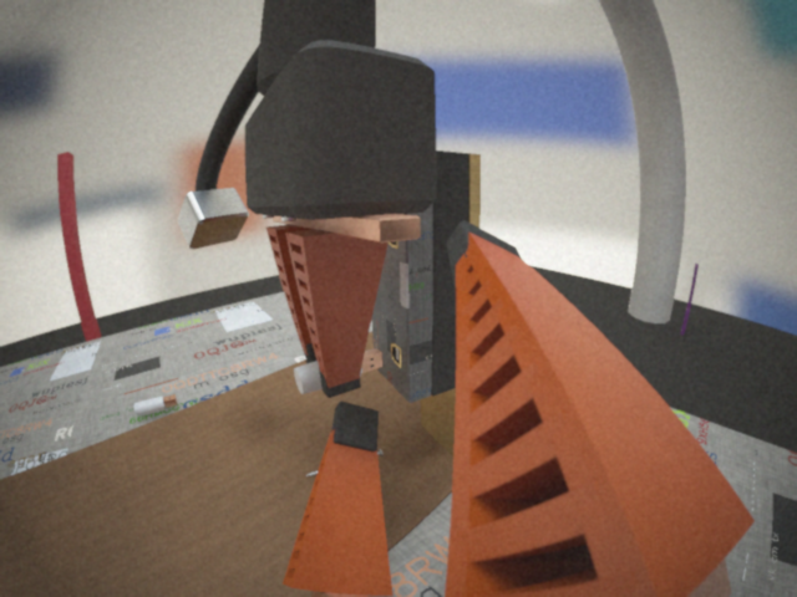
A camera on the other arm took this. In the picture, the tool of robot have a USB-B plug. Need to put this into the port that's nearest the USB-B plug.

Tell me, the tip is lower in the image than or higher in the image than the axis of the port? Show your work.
Tip at (378, 356), port at (396, 354)
Gap along the axis ≈ 9.6 mm
Pushed straight in, it lands at (395, 351)
Its miss has a component of 2.6 px toward the top of the picture
Scale that way ≈ 2.0 px/mm
Offset = 2.6 / 2.0 = 1.3 mm
Answer: higher
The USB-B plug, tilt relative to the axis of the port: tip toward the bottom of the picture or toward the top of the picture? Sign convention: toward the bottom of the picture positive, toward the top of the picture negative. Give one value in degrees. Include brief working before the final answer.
Tip at (378, 356)
30 mm back along its center line: (321, 374)
If it were straight, that would be at (319, 371)
The difference has a component of 3.7 px toward the bottom of the picture
At about 2.2 px/mm, that's 3.7 / 2.2 = 1.7 mm
Its rear end leans asin(1.7 / 30) = 3° that way, so its tip points toward the top of the picture
Answer: -3
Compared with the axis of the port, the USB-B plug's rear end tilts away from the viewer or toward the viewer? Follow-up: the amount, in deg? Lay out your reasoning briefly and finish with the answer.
If it were straight, the USB-B plug would be seen about 69° from end-on
It's seen about 64° from end-on
Its rear end leans 69 - 64 = 5° toward the viewer, so its tip points away from the viewer
Answer: toward, 5 degrees
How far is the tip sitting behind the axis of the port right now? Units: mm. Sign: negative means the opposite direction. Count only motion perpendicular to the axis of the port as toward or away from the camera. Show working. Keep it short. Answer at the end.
Tip at (378, 356), port at (396, 354)
Gap along the axis ≈ 9.6 mm
Pushed straight in, it lands at (395, 351)
Its miss has a component of 0.6 px toward the viewer
Scale that way ≈ 0.8 px/mm
Offset = 0.6 / 0.8 = 0.7 mm
Answer: -0.7
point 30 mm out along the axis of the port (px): (339, 369)
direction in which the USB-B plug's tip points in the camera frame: [0.82, -0.20, 0.54]
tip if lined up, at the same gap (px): (378, 359)
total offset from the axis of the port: 1.5 mm
